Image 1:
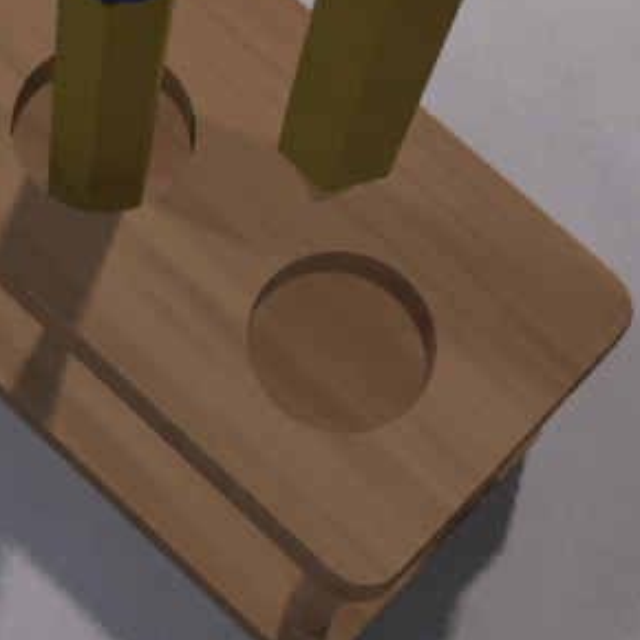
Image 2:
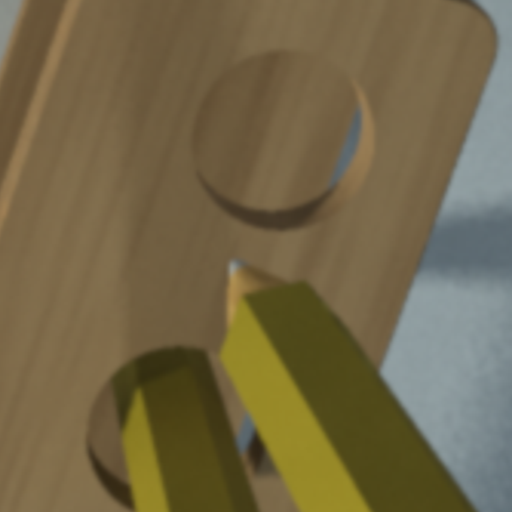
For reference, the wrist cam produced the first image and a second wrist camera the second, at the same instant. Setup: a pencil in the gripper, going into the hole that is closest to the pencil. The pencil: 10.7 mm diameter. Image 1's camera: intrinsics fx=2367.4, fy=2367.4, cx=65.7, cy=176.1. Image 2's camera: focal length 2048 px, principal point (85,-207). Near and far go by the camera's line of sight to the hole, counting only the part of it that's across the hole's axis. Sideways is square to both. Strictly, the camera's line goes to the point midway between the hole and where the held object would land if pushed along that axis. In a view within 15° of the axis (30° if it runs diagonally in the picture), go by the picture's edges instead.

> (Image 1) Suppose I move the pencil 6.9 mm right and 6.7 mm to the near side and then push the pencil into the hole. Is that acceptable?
Not yet. Tilt the pencil's tail end 4° to the far side, pivoting on its leading end. Then make that move, and push it straight in.
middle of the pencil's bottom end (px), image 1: (317,197)
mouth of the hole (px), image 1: (341,341)
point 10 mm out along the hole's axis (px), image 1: (356,308)
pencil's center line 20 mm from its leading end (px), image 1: (341,125)
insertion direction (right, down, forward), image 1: [-0.03, 0.36, 0.93]
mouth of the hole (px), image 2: (283,140)
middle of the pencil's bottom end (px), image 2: (236,265)
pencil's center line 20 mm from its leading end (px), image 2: (288,350)
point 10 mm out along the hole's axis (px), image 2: (301,171)
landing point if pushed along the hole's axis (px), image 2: (215,214)
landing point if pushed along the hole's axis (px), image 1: (298,250)
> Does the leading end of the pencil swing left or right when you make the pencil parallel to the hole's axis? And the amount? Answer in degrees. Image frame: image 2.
4° right
